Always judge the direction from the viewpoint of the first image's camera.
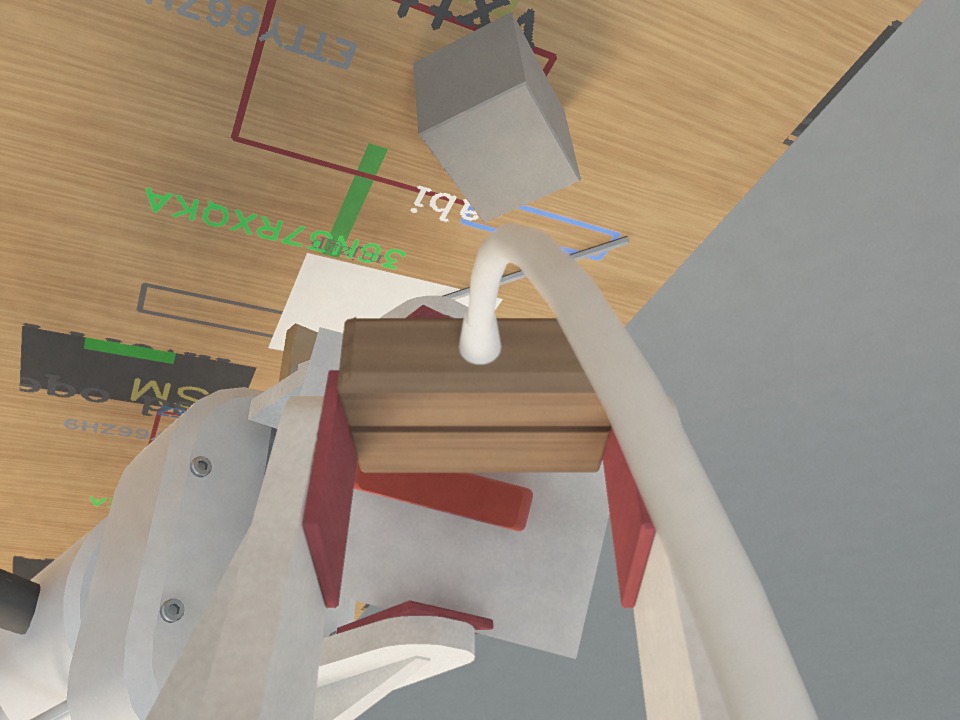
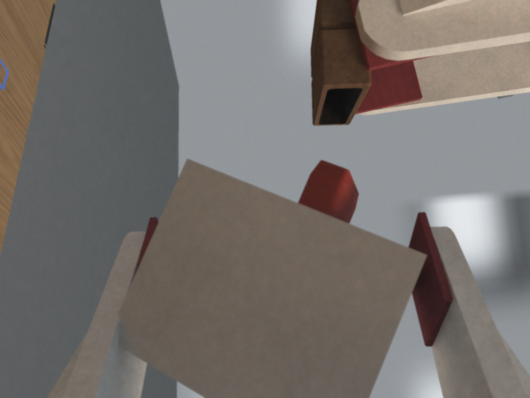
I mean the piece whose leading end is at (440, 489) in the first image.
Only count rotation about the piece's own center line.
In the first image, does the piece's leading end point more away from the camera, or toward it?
Toward
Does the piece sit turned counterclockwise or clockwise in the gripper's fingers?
Clockwise
